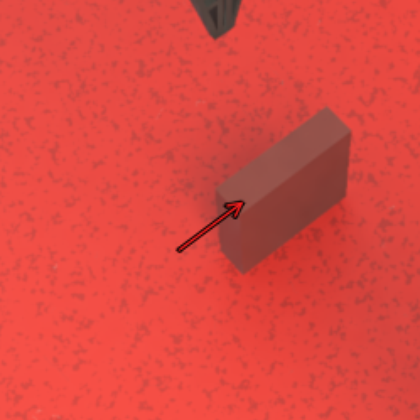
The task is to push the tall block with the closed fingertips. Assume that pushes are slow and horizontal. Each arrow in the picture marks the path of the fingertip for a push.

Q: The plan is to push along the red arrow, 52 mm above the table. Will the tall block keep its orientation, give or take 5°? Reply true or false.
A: true
